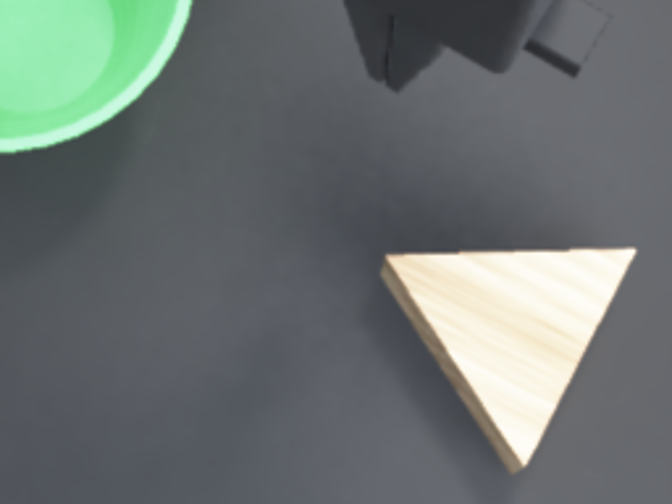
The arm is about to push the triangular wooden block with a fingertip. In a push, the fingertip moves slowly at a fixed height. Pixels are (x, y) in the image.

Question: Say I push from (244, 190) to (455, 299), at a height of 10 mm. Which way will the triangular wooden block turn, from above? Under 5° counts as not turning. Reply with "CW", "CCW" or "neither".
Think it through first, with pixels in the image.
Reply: In the image, it goes mostly right.
The center of mass is at (509, 330).
The push's line passes through the center of mass.
Pushing right, through the center of mass, slides it with almost no turn.
Answer: neither
